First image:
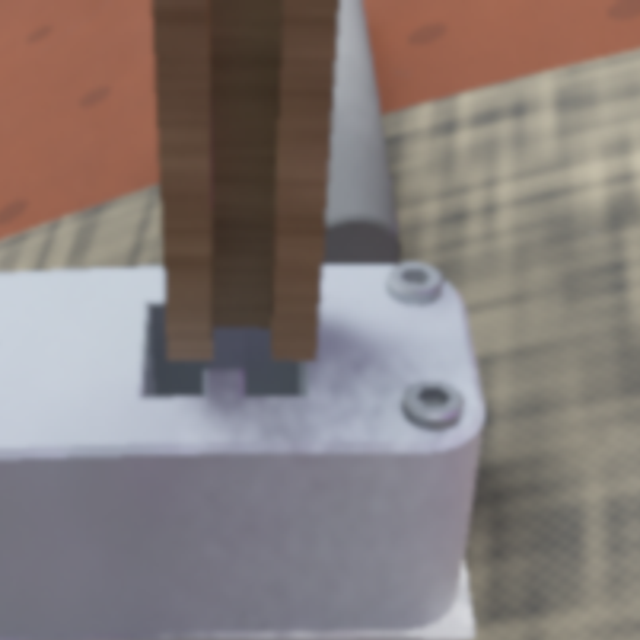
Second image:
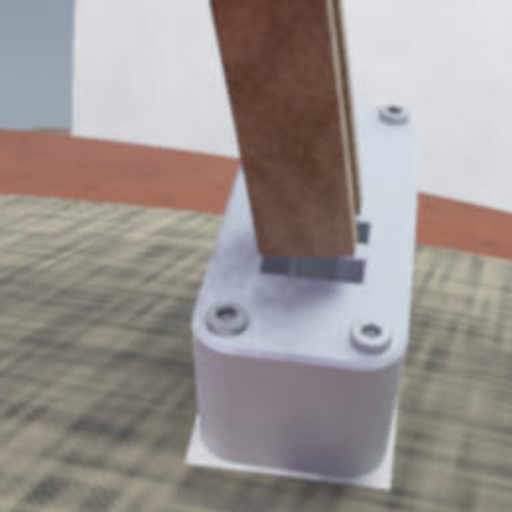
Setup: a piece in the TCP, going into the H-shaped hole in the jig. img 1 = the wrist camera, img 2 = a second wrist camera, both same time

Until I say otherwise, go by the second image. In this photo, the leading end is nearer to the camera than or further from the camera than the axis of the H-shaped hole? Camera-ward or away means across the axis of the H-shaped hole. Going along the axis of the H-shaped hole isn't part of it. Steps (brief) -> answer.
The second image: leading end at [313, 230], H-shaped hole at [316, 245]
The first image: leading end at [242, 314], H-shaped hole at [224, 345]
Let g be the gap along the axis, d the offset away from the second image's camera, and s the offset to the right in the second image
s ≈ -0.7 mm
In the second image it looks 2.3 mm out along the axis: 0.78 g + 0.62 d = 2.3
In the first image it looks 1.9 mm across the axis (right is positive): -1.0 d - 0.06 s = 1.9
Solving: g = 4.4 mm, d = -1.9 mm
Answer: Nearer
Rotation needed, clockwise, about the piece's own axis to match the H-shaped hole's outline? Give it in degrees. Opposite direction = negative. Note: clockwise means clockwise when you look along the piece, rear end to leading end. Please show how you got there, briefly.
Across its leading end, its midline runs from [272, 231] to [354, 230]
Matched to the H-shaped hole, that would run from [272, 231] to [354, 230]
So it's rolled about 0°
Answer: 0
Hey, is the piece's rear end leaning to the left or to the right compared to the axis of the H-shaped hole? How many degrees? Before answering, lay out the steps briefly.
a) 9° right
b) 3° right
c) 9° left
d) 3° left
Leading end at [313, 230]
30 mm back along its center line: [289, 64]
If it were straight, that would be at [322, 64]
The difference has a component of 33.0 px to the left
At about 7.3 px/mm, that's 33.0 / 7.3 = 4.5 mm
Its rear end leans asin(4.5 / 30) = 9° that way, so its leading end points to the right
Answer: c
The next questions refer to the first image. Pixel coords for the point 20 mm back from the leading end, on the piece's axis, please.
[243, 164]
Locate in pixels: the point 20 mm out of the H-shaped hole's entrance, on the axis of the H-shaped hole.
[220, 183]
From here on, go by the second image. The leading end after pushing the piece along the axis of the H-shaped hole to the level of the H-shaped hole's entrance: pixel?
[311, 252]
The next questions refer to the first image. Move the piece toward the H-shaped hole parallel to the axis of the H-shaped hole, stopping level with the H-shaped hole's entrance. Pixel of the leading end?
[242, 348]
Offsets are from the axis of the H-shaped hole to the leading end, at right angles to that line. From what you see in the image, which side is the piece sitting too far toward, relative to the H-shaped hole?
The right
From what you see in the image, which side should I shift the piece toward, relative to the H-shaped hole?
The left
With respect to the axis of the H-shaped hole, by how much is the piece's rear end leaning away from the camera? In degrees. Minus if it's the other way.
-9
